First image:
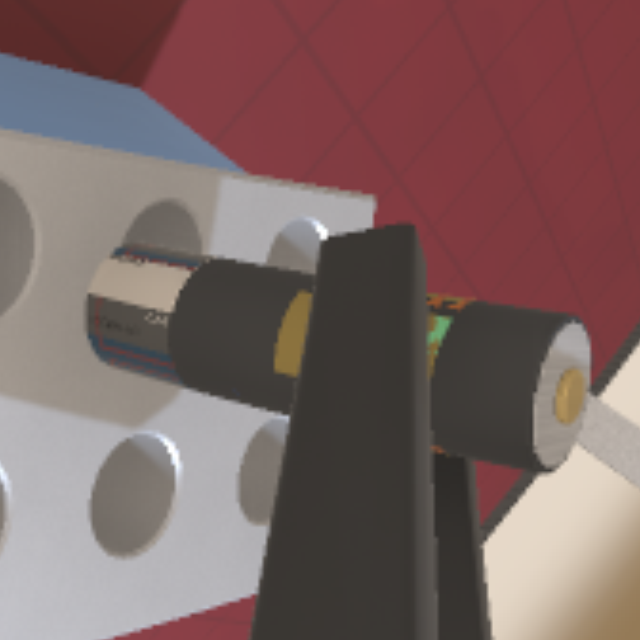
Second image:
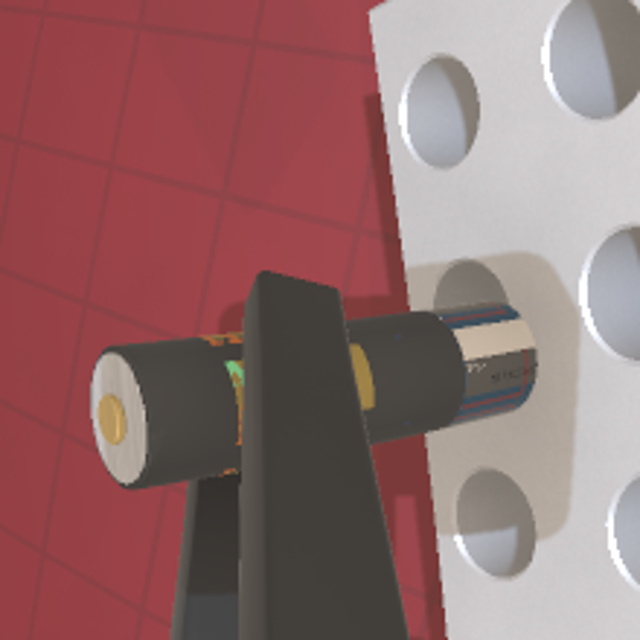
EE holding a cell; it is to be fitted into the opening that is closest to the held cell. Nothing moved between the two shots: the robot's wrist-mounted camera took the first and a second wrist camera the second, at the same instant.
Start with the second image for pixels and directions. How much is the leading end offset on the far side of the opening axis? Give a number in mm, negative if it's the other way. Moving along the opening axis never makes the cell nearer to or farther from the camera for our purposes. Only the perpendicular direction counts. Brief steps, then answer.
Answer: The second image: leading end at (497, 357), opening at (467, 318)
The first image: leading end at (129, 305), opening at (164, 266)
Let g be the gap along the axis, d the offset away from the second image's camera, and s the offset downward in the second image
s ≈ 7.0 mm
In the second image it looks -3.8 mm out along the axis: 0.73 g + 0.68 d - 0.02 s = -3.8
In the first image it looks 6.5 mm across the axis (down is positive): -0.99 d + 0.13 s = 6.5
Solving: g = 0.2 mm, d = -5.6 mm
=> -5.6

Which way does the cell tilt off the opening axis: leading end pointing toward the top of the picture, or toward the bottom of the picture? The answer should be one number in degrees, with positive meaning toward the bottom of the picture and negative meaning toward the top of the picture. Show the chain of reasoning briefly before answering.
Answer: Leading end at (497, 357)
50 mm back along its center line: (222, 404)
If it were straight, that would be at (222, 404)
The difference has a component of 0.0 px toward the top of the picture
At about 7.59 px/mm, that's 0.0 / 7.59 = 0.0 mm
Its rear end leans asin(0.0 / 50) = 0° that way
=> 0

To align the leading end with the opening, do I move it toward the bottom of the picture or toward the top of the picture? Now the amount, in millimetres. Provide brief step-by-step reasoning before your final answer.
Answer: Leading end at (497, 357), opening at (467, 318)
Gap along the axis ≈ 0.2 mm
Pushed straight in, it lands at (497, 357)
Its miss has a component of 43.0 px toward the bottom of the picture
Scale that way ≈ 6.15 px/mm
Offset = 43.0 / 6.15 = 7.0 mm
=> Up, 7.0 mm

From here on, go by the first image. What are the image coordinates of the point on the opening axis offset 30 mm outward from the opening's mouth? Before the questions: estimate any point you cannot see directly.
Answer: (337, 299)

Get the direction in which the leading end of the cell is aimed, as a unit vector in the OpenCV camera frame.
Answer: [-0.86, -0.04, 0.50]

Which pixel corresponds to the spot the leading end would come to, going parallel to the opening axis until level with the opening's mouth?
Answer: (128, 305)

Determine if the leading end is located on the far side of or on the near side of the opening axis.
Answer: Near side

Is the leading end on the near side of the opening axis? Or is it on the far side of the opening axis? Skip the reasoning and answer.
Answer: Near side
